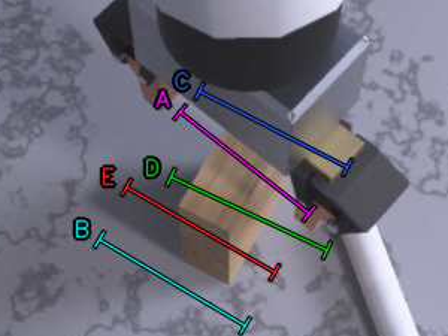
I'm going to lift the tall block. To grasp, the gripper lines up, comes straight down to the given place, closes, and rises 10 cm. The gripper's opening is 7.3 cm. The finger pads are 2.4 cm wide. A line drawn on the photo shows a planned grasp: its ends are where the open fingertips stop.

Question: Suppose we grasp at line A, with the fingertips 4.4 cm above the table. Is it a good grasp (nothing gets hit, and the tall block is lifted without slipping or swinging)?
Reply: Yes
